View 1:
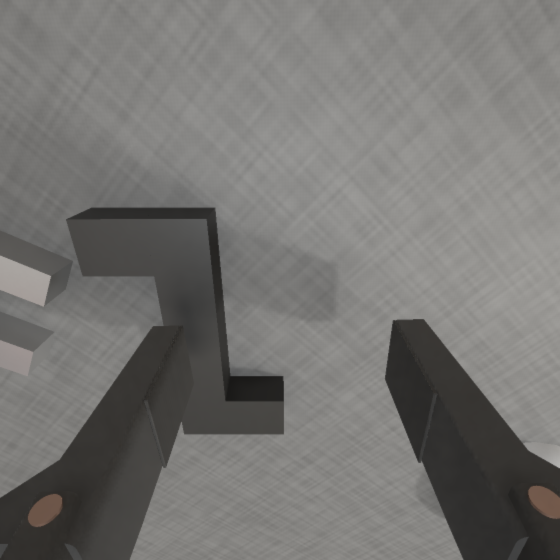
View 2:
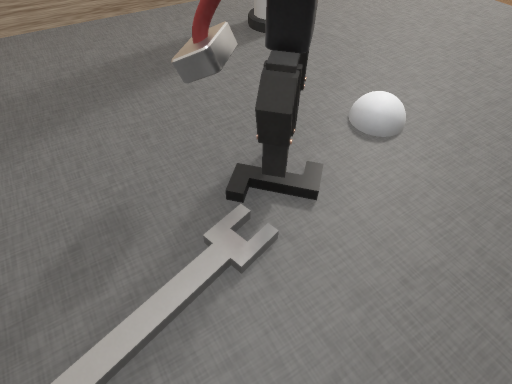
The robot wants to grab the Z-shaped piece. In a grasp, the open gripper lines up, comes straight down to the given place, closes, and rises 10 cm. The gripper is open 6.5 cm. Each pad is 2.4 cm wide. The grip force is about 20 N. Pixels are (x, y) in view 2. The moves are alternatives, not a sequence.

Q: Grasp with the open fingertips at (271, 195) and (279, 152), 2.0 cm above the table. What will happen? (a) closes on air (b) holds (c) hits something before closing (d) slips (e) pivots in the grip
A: a

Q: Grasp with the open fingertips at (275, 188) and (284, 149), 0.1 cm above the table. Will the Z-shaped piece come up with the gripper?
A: No

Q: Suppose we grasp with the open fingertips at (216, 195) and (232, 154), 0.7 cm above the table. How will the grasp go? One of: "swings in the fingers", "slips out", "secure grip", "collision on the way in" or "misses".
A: slips out

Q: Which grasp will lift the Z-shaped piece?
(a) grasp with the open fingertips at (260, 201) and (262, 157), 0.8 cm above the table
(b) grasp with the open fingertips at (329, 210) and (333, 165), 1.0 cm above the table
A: (a)

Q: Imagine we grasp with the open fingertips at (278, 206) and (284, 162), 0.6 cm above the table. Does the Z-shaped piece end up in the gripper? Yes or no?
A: Yes

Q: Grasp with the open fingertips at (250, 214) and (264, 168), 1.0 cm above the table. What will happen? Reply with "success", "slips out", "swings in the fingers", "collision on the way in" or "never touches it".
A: collision on the way in

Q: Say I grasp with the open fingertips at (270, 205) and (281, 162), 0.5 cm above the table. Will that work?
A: Yes

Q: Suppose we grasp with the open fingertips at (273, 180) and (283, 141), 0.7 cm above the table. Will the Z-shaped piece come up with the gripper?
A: No

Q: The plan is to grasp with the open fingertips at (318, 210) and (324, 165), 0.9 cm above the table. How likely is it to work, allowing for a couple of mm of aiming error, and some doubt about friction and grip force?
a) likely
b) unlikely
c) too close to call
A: a
